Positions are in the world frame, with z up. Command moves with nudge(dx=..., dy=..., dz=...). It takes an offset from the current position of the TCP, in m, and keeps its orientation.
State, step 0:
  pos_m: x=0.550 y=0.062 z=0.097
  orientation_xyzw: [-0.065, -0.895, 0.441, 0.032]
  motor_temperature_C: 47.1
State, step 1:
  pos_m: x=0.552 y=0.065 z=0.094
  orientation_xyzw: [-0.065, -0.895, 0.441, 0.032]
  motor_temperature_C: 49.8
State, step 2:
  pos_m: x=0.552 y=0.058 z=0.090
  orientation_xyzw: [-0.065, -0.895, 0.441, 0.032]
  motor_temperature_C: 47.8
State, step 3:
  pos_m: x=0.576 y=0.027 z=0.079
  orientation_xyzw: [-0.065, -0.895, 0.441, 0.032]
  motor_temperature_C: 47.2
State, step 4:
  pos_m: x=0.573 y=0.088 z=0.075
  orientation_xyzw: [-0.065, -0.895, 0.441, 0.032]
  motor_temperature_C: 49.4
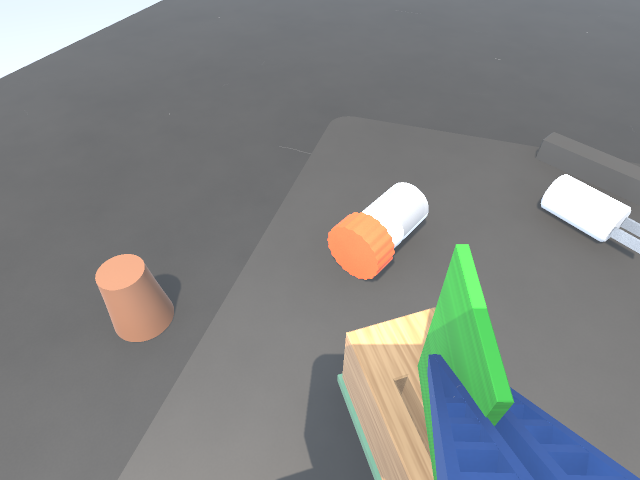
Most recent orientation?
[-0.065, -0.895, 0.441, 0.032]
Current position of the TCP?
x=0.573 y=0.088 z=0.075
